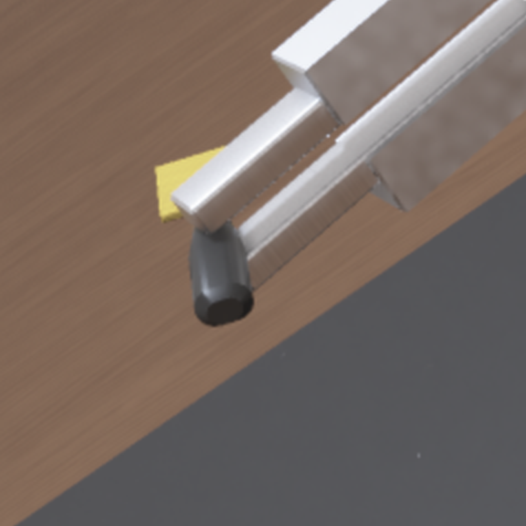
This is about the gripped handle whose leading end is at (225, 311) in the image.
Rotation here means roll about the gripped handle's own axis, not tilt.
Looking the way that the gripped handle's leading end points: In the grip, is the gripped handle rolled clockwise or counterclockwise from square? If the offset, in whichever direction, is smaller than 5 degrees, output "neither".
Counterclockwise
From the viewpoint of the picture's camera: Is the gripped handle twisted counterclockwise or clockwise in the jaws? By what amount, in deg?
17 degrees clockwise
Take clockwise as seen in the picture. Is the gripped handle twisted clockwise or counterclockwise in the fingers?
Clockwise
